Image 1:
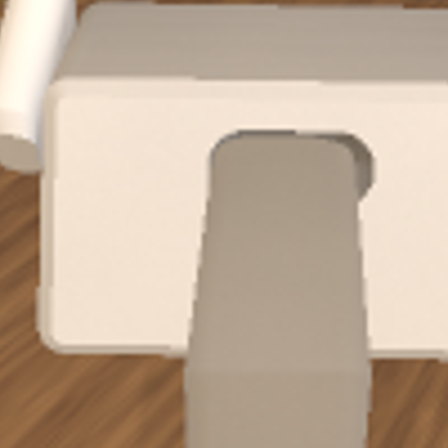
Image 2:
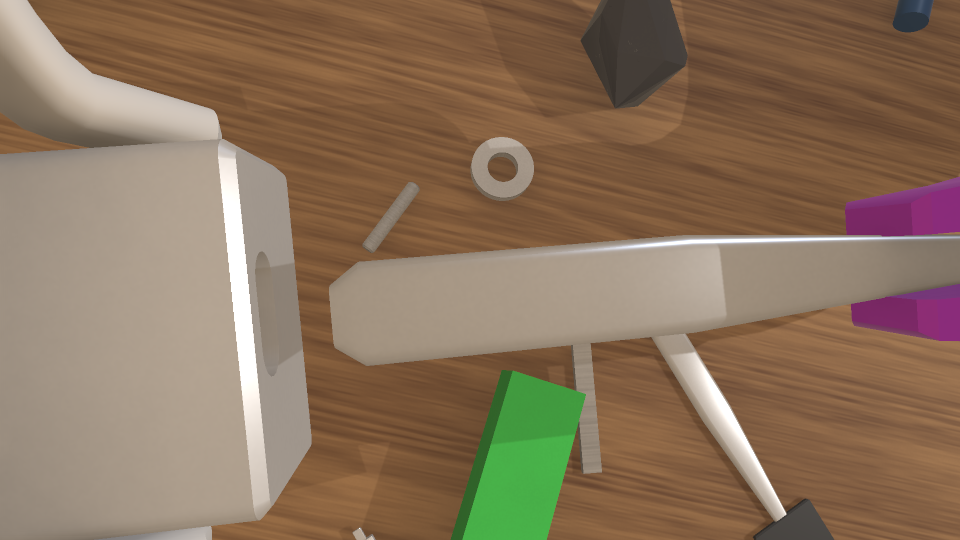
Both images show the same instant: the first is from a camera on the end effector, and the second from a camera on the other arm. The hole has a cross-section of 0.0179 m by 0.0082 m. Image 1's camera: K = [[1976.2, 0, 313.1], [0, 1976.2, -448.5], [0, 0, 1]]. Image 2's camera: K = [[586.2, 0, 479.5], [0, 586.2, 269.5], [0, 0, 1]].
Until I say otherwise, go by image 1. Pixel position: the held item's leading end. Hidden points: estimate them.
[284, 149]
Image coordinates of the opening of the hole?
[291, 169]
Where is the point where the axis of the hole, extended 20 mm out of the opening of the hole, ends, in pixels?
[291, 233]
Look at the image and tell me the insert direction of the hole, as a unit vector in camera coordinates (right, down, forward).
[-0.01, 0.00, 1.00]
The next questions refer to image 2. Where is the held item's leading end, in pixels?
[332, 316]
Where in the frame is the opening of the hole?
[267, 313]
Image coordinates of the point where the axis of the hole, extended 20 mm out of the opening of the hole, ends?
[408, 300]
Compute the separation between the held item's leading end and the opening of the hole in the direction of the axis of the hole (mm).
10.0 mm
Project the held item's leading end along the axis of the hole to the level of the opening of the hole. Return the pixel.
[257, 323]
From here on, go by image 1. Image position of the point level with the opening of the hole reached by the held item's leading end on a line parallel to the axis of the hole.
[284, 121]
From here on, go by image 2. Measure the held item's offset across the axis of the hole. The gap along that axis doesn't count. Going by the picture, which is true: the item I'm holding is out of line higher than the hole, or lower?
lower
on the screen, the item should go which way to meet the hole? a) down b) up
b
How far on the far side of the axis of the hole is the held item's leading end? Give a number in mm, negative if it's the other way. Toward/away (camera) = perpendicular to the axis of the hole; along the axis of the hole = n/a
-5.0
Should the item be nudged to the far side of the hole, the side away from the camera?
Yes
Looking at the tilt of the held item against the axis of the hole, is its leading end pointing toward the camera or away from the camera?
toward
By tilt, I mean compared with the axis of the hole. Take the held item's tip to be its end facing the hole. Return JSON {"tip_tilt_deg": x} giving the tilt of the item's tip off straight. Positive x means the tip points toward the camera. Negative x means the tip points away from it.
{"tip_tilt_deg": 2}
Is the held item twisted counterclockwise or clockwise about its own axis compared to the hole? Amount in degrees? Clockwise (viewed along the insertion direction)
0°
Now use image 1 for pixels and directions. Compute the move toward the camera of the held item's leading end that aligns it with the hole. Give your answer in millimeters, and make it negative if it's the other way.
-5.1
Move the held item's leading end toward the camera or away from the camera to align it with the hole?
away
